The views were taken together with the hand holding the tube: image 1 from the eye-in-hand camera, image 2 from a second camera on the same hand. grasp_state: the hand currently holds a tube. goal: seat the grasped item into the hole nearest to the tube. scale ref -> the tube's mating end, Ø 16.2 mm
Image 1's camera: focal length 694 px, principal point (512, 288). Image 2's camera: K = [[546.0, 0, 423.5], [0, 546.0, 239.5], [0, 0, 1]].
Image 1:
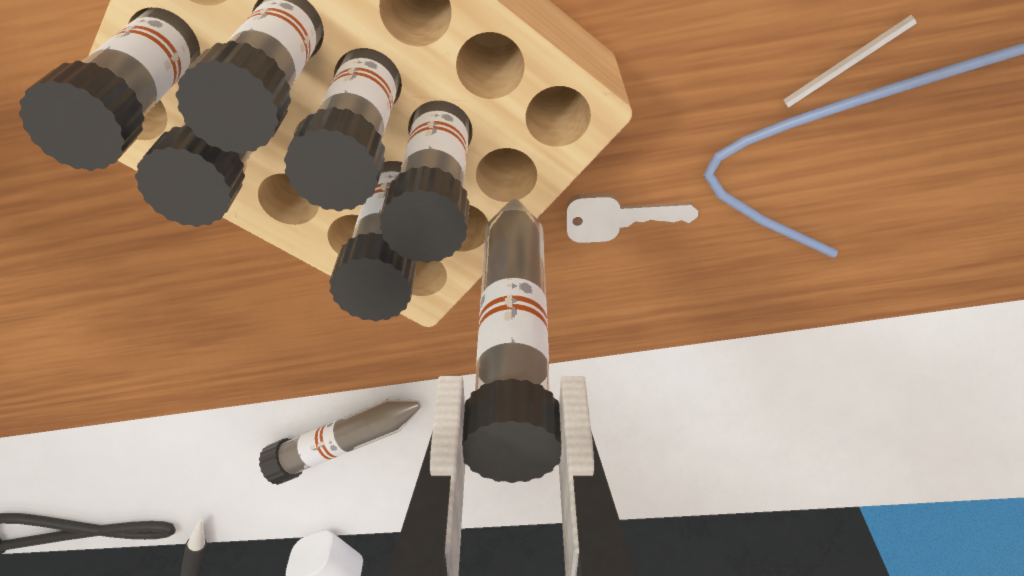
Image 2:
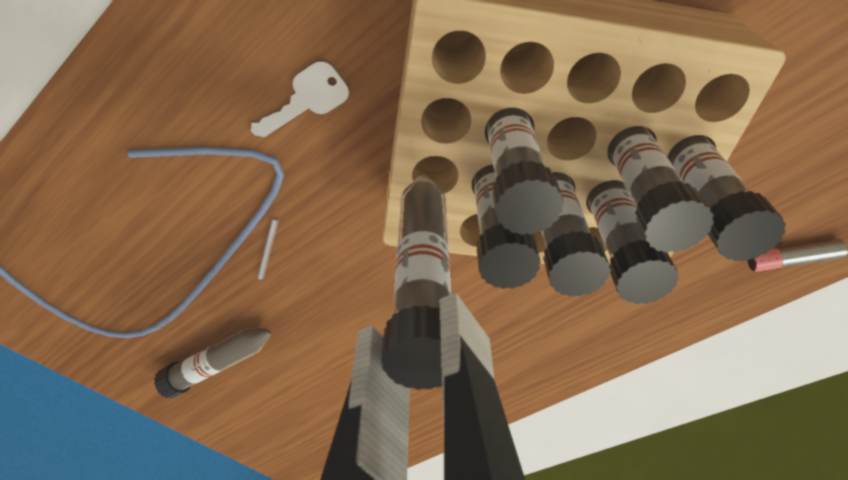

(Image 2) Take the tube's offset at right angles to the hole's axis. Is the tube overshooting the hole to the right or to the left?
left

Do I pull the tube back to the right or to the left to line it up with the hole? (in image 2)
right

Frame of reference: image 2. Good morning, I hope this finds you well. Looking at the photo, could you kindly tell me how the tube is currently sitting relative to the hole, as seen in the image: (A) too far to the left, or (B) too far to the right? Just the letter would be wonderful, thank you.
A

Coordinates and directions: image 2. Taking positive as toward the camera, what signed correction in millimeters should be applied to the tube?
-3.6 mm
